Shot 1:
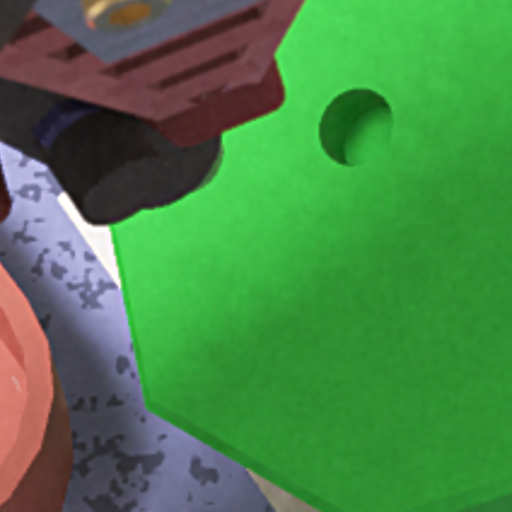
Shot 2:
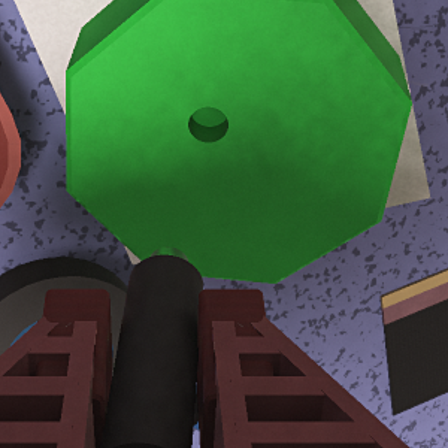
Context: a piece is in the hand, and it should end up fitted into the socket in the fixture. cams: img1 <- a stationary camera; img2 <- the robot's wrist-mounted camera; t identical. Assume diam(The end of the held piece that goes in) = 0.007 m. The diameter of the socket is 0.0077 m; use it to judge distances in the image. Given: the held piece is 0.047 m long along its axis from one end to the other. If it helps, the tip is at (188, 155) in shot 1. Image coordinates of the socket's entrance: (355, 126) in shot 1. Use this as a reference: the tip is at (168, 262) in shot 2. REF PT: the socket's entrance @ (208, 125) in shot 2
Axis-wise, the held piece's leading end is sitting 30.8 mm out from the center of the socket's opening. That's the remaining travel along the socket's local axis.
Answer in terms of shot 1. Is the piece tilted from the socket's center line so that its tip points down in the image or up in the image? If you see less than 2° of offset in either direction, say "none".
none
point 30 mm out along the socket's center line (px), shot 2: (200, 213)
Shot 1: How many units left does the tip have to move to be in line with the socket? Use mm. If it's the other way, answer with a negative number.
-2.0
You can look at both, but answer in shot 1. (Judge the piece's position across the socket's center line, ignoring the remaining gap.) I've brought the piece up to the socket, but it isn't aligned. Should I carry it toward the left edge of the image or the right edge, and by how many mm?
The right edge, 2.0 mm
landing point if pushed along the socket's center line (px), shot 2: (180, 168)
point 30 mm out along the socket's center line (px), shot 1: (216, 30)
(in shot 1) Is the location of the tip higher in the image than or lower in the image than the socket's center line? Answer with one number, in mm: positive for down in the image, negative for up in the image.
11.1
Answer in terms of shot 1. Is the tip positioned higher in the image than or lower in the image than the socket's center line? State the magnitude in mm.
lower, 11.1 mm
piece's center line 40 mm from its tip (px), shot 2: (147, 436)
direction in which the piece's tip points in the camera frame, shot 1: [0.37, 0.24, 0.90]
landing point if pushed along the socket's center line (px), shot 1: (335, 241)
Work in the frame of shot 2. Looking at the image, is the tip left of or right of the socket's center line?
left
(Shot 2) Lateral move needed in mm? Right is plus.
4.6 mm
